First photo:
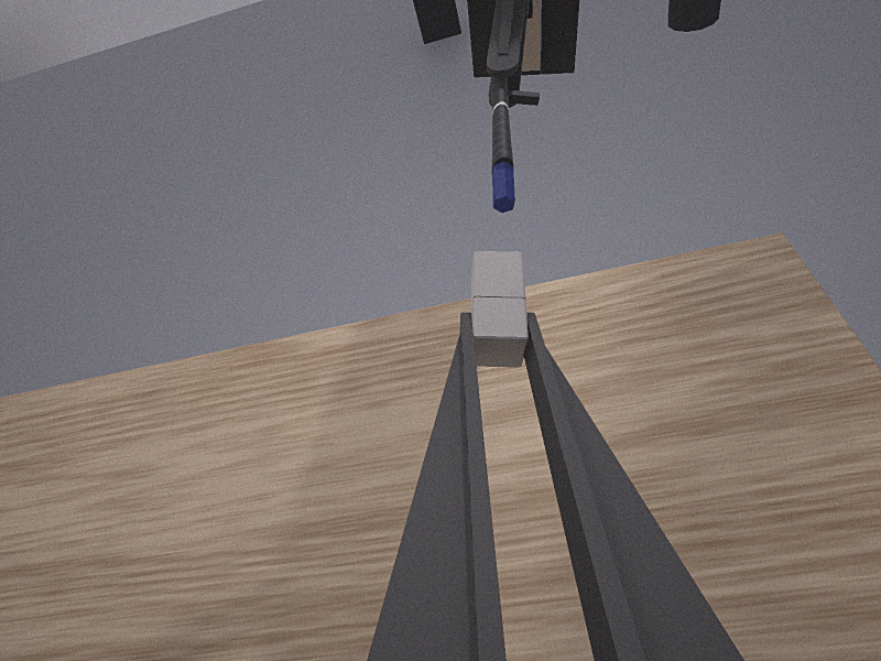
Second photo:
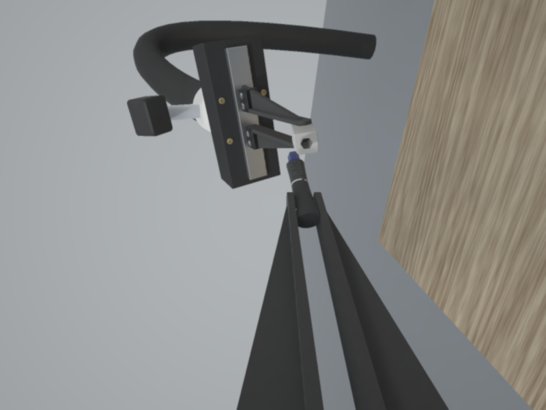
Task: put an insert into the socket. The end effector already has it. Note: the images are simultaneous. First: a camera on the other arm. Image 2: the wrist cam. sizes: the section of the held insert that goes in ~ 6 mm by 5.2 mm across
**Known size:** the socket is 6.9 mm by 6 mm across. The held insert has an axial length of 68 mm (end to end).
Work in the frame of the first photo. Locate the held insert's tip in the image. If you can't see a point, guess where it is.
(504, 205)

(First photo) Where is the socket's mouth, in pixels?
(496, 267)

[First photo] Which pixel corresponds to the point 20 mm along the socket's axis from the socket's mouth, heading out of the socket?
(494, 211)

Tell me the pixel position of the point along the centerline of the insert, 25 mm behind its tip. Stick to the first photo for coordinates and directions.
(501, 141)

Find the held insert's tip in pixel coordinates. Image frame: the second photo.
(293, 155)

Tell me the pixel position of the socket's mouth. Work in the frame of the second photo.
(306, 143)

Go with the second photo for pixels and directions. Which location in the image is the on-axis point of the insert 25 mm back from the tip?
(297, 173)

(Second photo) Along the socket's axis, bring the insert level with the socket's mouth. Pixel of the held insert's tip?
(291, 148)

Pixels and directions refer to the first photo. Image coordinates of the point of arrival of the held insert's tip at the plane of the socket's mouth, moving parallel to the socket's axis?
(505, 244)

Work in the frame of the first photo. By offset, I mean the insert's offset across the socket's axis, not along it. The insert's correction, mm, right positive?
-2 mm

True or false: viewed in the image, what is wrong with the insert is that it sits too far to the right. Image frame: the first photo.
True

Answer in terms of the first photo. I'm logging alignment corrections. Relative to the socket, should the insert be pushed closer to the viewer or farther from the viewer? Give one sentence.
It should be pushed farther from the viewer.

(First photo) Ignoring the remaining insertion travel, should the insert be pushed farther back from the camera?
Yes.
